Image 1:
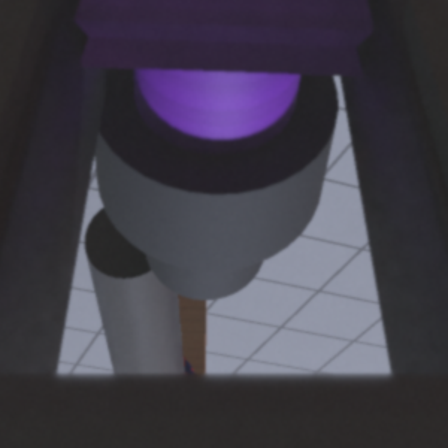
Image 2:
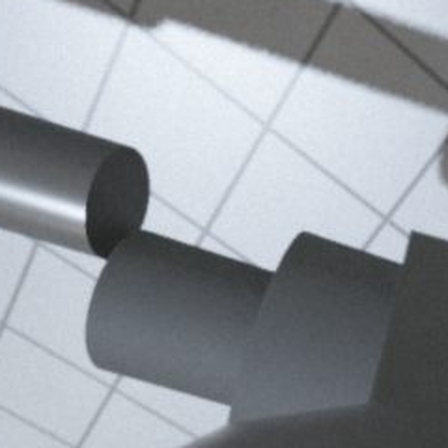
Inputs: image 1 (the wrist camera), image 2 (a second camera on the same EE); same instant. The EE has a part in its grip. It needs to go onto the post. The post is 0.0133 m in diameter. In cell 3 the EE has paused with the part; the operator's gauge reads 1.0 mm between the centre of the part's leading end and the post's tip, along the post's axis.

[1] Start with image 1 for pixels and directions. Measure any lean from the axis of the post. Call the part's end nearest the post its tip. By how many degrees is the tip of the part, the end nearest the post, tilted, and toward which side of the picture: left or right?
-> 4° to the left
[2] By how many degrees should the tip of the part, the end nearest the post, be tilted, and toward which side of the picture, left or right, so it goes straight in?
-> 4° to the right
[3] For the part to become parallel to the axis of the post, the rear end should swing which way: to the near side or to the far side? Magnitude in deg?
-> 2 degrees to the near side
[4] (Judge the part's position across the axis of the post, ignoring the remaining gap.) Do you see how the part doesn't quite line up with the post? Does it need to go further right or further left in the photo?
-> It needs to go further left.
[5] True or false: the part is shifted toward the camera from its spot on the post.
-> True
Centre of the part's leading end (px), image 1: (205, 242)
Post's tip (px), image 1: (128, 236)
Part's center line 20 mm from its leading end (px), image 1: (211, 158)
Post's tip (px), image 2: (120, 204)
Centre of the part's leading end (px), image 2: (124, 299)
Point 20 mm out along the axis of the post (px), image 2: (291, 256)
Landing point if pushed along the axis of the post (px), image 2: (116, 297)
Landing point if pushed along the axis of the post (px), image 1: (205, 246)
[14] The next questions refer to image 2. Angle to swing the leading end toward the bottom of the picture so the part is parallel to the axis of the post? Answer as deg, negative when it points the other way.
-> +1
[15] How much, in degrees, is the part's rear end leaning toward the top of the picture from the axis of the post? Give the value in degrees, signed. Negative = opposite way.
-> -1
